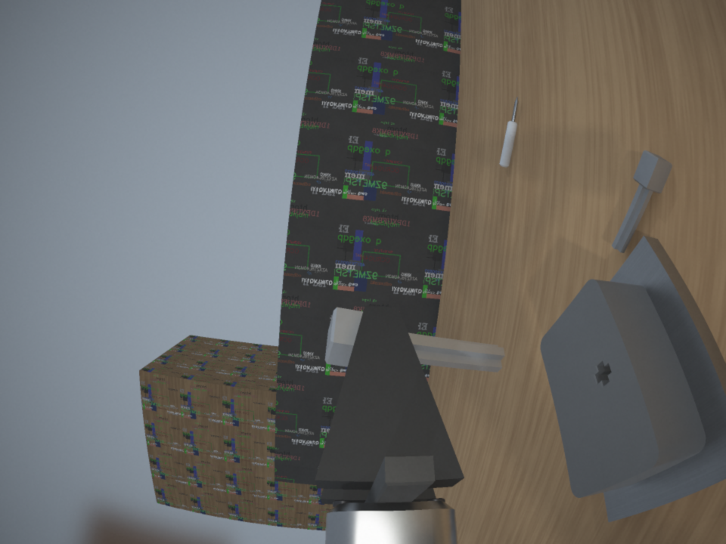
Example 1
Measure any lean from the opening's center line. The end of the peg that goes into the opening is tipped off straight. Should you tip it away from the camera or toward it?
toward

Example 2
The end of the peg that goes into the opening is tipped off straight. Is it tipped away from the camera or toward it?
away

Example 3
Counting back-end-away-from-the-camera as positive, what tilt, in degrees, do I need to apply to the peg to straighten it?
4 degrees

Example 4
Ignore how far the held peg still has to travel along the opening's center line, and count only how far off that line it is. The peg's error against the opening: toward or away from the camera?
Toward

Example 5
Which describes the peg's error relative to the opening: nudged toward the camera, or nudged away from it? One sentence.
It's nudged toward the camera.

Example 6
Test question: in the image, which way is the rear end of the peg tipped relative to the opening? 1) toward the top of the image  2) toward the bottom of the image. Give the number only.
1

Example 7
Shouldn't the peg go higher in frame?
No

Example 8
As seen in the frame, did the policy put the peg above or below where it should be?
Above
